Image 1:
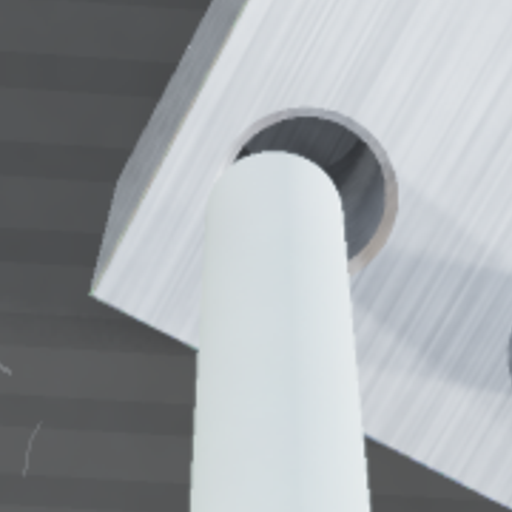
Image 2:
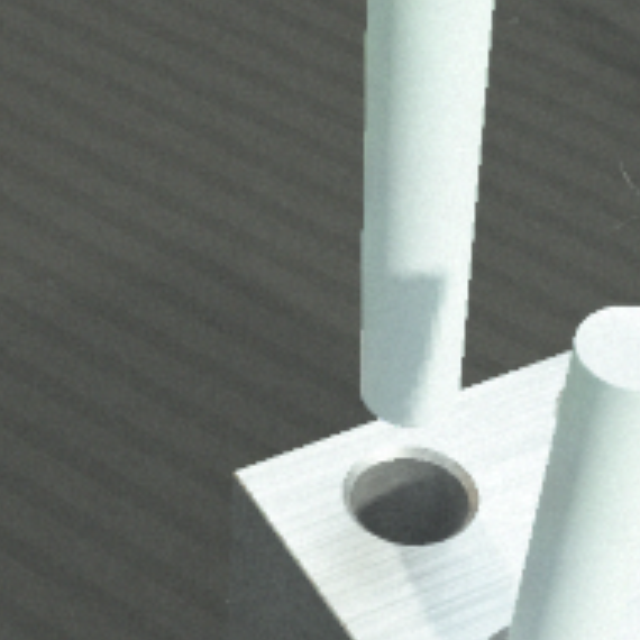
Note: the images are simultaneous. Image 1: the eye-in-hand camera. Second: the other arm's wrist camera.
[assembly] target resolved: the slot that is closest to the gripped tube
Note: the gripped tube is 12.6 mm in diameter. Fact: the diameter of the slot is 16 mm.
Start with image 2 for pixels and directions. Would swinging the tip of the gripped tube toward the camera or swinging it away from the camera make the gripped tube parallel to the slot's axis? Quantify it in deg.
6.8° toward
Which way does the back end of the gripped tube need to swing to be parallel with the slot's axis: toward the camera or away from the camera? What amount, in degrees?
6.8° away
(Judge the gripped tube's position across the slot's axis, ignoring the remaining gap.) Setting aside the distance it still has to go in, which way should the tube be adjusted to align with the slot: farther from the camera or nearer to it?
Nearer
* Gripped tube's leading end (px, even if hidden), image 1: (273,212)
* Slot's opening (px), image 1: (306,198)
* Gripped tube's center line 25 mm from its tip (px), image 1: (276,327)
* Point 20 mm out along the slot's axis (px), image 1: (310,253)
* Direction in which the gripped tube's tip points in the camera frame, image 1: [-0.05, -0.49, 0.87]
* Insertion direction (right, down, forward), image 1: [-0.05, -0.37, 0.93]
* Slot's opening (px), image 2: (410,494)
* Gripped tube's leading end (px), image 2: (409,393)
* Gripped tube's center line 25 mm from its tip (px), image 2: (417,250)
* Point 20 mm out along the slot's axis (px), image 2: (426,382)
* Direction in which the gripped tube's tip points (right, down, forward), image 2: [0.03, 0.51, 0.86]
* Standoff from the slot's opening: 15 mm
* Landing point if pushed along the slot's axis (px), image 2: (398,473)
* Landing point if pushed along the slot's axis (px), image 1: (273,174)
